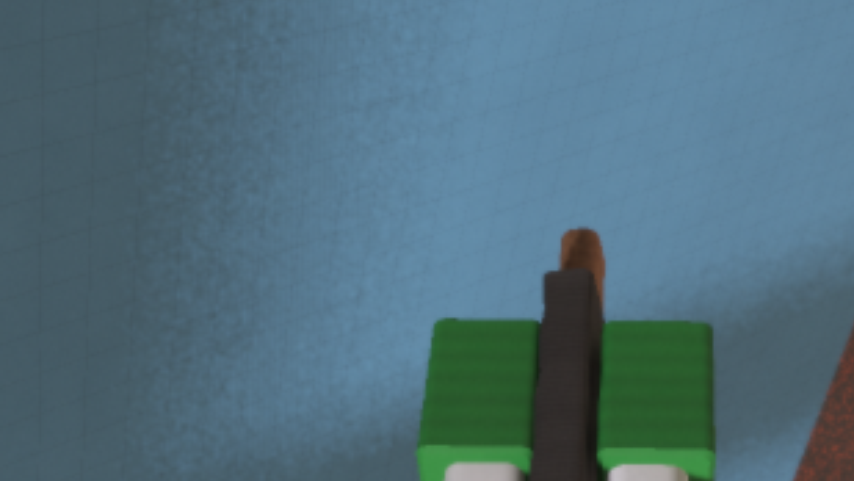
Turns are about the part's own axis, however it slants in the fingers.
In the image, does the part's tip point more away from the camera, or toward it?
away
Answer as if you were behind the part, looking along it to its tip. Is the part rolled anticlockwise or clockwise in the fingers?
anticlockwise
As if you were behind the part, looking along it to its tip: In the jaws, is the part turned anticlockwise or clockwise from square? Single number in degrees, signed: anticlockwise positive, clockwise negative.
8
